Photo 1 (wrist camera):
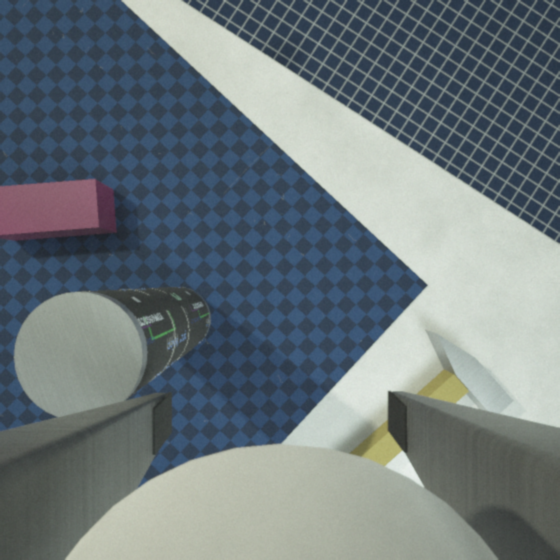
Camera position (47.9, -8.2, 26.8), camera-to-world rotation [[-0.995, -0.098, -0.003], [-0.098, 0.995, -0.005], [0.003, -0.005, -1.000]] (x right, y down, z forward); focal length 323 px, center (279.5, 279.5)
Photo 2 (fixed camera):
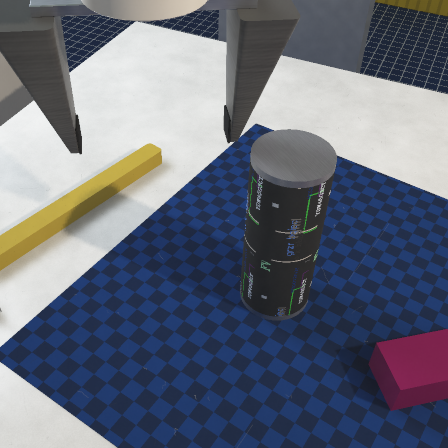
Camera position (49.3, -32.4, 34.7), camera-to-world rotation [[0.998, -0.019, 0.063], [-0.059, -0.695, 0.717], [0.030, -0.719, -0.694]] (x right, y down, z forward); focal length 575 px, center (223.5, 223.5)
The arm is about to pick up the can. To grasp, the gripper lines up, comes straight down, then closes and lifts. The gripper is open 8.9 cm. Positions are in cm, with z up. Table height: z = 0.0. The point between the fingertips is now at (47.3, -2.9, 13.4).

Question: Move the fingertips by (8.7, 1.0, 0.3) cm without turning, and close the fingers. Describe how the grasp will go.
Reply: The fingers miss it, and close on air.

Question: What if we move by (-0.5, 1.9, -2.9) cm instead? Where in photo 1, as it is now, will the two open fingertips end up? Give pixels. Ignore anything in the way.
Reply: (197, 427) and (374, 426)
